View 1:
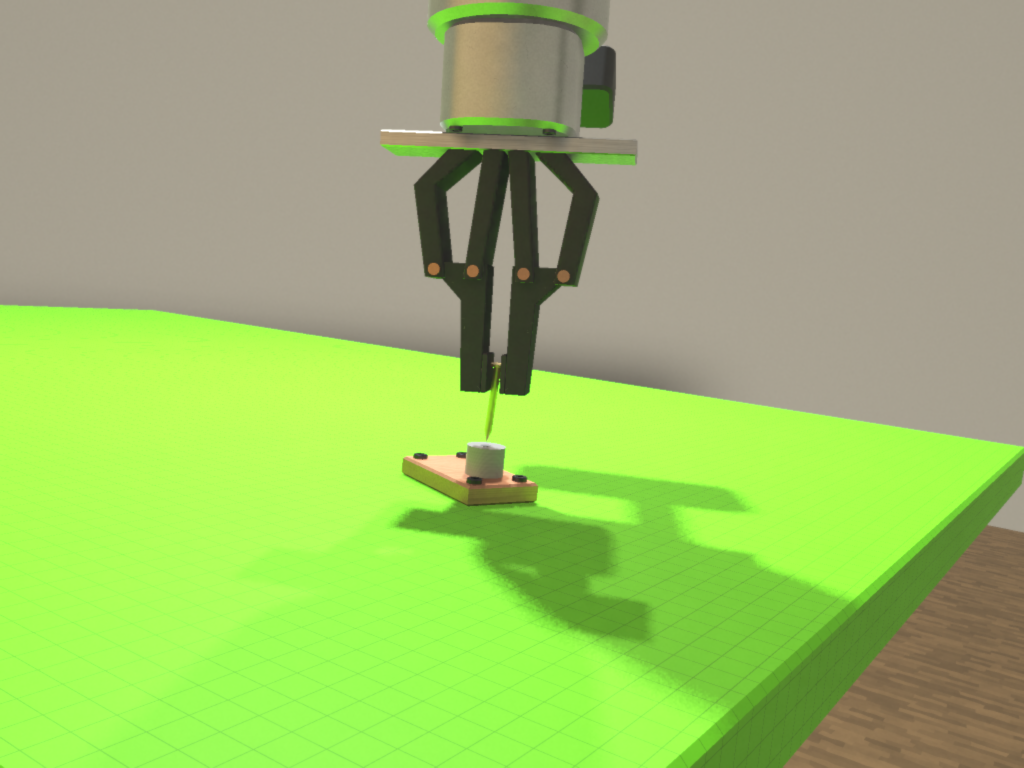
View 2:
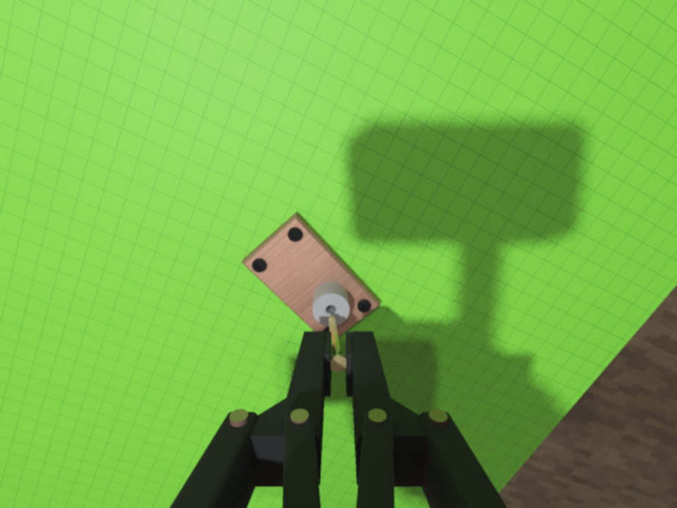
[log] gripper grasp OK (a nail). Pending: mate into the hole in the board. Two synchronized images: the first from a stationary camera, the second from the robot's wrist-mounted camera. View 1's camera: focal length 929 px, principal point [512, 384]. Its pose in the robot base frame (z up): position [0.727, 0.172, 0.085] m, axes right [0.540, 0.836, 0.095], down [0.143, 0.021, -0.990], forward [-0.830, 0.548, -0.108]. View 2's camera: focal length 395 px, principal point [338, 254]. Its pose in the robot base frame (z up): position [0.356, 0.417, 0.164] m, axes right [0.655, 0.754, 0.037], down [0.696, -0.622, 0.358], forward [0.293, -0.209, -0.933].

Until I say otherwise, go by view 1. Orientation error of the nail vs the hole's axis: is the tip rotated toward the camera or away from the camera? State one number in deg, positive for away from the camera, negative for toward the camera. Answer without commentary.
3
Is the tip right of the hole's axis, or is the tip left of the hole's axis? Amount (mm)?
left, 0.2 mm
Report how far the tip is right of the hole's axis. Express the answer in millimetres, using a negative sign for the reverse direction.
-0.2
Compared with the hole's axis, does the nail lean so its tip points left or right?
left
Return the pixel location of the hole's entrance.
[486, 445]
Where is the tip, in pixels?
[486, 441]
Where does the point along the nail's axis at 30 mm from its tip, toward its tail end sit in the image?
[497, 367]
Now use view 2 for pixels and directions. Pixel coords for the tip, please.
[331, 314]
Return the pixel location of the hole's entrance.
[331, 310]
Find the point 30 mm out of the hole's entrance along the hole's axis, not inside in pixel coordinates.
[332, 353]
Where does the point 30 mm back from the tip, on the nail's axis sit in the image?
[338, 361]
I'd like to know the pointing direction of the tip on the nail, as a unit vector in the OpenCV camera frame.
[-0.10, -0.40, 0.91]
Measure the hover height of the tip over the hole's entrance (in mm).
1.9 mm
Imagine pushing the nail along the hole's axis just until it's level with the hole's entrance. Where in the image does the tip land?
[331, 312]
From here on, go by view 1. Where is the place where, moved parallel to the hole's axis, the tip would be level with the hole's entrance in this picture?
[486, 445]
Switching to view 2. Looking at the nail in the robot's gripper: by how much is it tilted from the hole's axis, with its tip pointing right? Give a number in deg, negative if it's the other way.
-3
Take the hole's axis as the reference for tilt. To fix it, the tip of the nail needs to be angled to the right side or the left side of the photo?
It needs to be angled to the right side.
